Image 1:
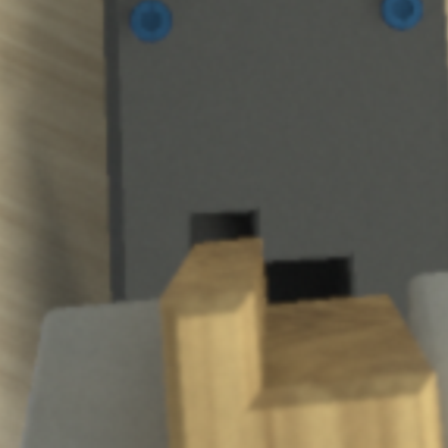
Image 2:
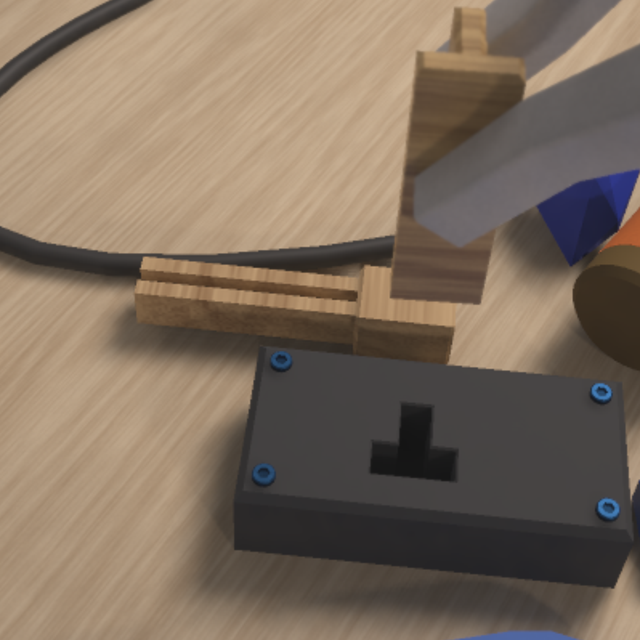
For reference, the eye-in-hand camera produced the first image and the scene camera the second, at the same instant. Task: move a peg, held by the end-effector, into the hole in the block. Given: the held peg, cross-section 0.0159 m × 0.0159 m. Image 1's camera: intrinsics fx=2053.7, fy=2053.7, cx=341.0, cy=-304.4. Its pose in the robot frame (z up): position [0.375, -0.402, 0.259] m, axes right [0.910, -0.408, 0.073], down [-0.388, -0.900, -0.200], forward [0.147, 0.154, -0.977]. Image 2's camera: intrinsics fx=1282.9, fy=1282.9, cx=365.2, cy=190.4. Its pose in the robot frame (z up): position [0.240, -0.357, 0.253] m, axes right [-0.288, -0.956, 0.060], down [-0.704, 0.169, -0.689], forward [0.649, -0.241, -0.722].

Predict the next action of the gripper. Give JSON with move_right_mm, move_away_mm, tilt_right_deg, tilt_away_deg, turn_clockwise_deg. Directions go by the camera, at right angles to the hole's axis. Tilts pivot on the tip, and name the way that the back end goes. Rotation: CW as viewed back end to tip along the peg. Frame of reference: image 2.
{"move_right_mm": 1.2, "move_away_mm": 0.1, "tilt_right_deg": 0, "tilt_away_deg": 2, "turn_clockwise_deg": 2}
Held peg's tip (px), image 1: (296, 331)
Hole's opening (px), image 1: (271, 291)
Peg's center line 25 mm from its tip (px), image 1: (299, 366)
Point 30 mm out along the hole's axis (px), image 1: (283, 317)
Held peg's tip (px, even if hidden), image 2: (434, 269)
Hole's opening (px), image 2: (414, 439)
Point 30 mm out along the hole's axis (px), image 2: (428, 355)
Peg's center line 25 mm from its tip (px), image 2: (449, 177)
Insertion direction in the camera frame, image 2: [-0.06, 0.69, 0.72]
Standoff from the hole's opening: 55.8 mm
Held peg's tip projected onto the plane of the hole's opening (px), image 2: (408, 439)
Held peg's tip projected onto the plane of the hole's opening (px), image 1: (270, 280)
